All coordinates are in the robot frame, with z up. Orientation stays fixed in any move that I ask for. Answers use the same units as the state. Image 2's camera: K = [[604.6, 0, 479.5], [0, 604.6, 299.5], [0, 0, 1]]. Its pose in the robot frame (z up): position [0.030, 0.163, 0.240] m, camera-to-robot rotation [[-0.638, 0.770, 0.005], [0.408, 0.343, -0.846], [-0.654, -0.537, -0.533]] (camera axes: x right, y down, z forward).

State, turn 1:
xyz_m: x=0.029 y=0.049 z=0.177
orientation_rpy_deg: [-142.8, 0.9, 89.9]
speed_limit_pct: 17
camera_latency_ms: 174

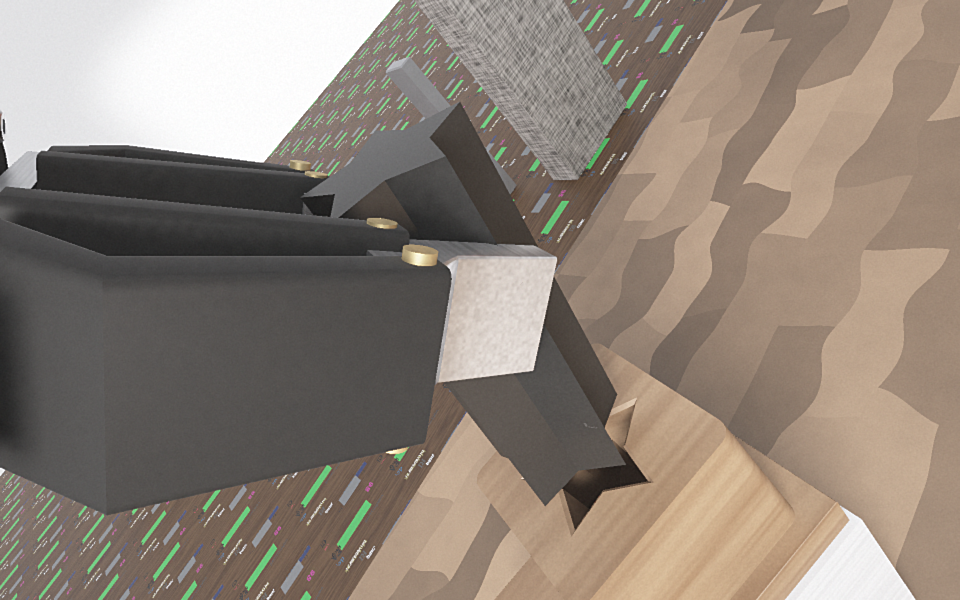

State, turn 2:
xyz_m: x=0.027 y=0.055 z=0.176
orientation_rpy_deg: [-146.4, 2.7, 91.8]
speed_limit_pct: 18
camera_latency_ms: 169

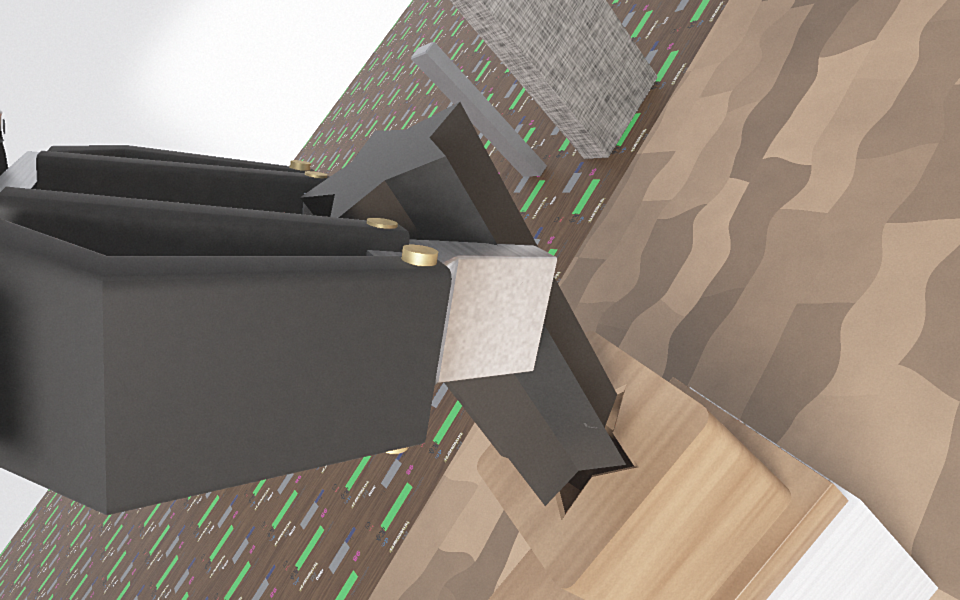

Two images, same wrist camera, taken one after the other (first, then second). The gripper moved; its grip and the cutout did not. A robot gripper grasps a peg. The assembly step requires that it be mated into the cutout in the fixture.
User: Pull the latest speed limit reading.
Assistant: 18%
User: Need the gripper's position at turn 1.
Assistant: x=0.029 y=0.049 z=0.177
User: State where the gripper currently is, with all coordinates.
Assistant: x=0.027 y=0.055 z=0.176
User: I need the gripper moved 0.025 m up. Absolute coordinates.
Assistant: x=0.027 y=0.055 z=0.201
